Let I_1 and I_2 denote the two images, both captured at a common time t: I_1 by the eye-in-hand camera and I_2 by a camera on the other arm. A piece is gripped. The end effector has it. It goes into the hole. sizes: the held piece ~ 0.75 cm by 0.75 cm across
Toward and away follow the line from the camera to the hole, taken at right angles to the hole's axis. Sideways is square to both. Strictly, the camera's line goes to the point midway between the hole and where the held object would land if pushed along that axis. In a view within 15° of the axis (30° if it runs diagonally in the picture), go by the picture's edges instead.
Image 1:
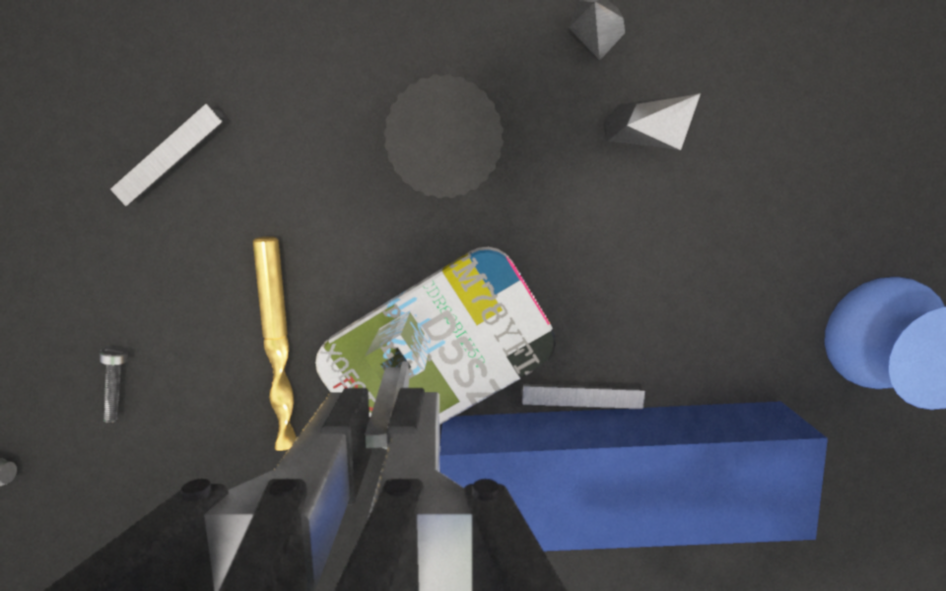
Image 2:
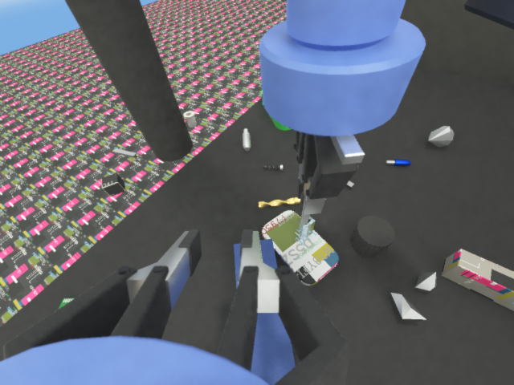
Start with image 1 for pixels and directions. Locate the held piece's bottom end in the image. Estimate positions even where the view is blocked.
(397, 372)
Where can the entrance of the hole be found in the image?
(394, 363)
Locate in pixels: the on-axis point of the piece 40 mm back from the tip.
(383, 427)
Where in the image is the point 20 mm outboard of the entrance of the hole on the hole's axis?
(384, 388)
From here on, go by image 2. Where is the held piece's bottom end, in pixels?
(303, 220)
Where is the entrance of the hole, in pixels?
(305, 220)
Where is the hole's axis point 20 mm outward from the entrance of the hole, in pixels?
(307, 209)
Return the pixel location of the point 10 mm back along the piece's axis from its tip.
(304, 216)
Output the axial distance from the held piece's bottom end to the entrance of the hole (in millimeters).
0 mm
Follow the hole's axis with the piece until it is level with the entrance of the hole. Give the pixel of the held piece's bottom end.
(303, 221)
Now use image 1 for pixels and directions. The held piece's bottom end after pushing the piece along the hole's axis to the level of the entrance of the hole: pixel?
(397, 372)
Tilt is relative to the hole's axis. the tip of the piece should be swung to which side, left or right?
right
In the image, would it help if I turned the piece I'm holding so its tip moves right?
Yes
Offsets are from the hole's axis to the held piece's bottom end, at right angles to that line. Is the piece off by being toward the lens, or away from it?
Away from the lens, 2 mm.
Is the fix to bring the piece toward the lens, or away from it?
Toward the lens, 2 mm.
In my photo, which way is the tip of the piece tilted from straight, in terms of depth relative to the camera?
Away from the camera
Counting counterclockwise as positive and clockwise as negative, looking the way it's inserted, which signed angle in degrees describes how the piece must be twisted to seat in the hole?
32°
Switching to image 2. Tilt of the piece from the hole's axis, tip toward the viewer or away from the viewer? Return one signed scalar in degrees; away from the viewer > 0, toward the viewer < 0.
2
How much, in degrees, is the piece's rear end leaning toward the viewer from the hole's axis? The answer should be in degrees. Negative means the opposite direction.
2
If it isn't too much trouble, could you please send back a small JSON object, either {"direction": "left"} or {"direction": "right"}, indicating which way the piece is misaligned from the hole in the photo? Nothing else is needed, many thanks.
{"direction": "left"}
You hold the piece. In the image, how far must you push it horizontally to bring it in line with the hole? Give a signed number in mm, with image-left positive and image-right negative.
-3 mm
